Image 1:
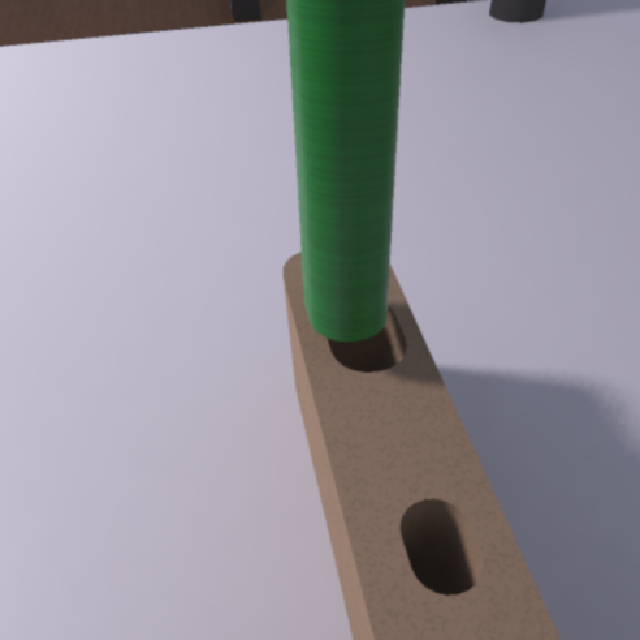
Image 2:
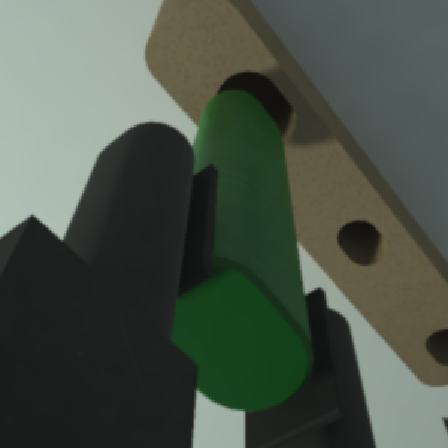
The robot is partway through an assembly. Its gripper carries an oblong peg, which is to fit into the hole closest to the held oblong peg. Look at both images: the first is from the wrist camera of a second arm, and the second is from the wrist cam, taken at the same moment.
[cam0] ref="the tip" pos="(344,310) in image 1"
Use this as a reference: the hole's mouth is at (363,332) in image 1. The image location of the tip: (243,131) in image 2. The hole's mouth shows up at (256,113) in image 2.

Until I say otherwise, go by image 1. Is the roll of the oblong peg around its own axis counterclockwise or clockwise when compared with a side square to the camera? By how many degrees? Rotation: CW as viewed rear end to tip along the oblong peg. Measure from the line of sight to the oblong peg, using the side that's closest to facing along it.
12.3° counterclockwise
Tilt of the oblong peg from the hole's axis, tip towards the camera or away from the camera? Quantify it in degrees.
7.8° towards
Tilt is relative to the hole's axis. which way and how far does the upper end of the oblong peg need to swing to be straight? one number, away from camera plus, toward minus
-7.8°
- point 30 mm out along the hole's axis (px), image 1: (366,243)
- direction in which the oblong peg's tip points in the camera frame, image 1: [0.02, 0.74, 0.67]
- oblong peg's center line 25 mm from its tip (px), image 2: (241,155)
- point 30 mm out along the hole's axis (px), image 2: (261,150)
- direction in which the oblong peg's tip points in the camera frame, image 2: [0.05, -0.38, 0.92]
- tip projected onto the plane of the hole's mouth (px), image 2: (242,121)
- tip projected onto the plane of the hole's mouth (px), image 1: (344,333)
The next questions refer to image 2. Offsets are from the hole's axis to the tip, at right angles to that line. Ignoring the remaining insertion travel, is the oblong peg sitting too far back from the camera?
Yes.
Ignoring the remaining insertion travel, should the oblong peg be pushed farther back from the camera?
No.
